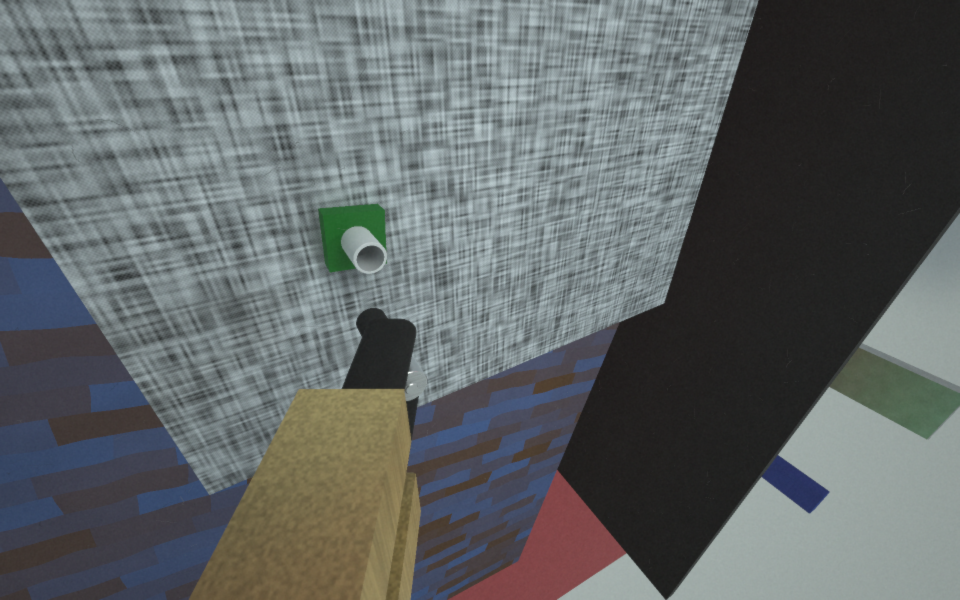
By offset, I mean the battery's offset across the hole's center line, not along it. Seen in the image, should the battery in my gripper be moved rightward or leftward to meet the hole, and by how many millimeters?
Rightward, 12.2 mm
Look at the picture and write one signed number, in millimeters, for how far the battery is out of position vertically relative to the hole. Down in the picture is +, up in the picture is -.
+15.8 mm
